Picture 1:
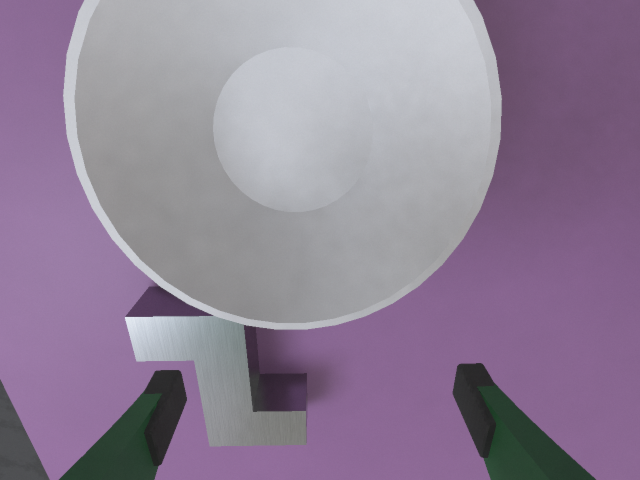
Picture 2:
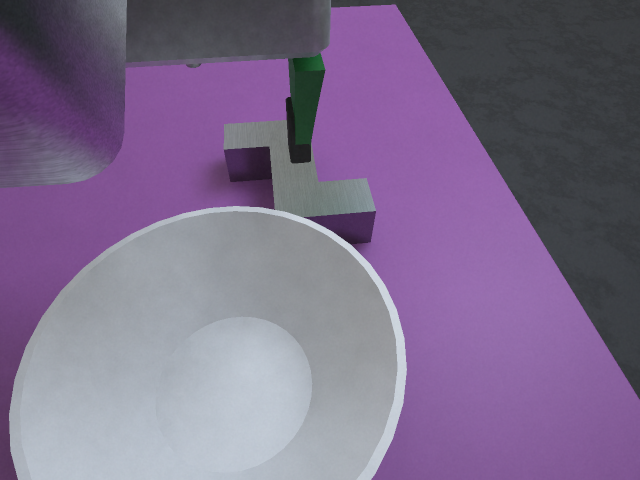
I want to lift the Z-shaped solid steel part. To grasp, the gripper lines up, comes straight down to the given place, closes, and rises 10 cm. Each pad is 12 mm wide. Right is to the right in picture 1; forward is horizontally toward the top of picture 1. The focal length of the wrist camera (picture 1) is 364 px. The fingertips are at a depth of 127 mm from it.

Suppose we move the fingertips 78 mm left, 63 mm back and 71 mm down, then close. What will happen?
It's held firmly, and lifts cleanly.

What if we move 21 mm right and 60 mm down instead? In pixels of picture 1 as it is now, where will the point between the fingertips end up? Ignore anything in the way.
(360, 290)

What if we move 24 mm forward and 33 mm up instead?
(321, 408)

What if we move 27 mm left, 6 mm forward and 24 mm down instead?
(252, 327)

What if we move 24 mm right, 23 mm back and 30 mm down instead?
(372, 370)

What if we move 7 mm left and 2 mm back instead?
(299, 386)

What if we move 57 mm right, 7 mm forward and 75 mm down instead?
(425, 263)

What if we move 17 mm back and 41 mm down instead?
(318, 344)

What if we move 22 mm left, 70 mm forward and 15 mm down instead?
(249, 171)
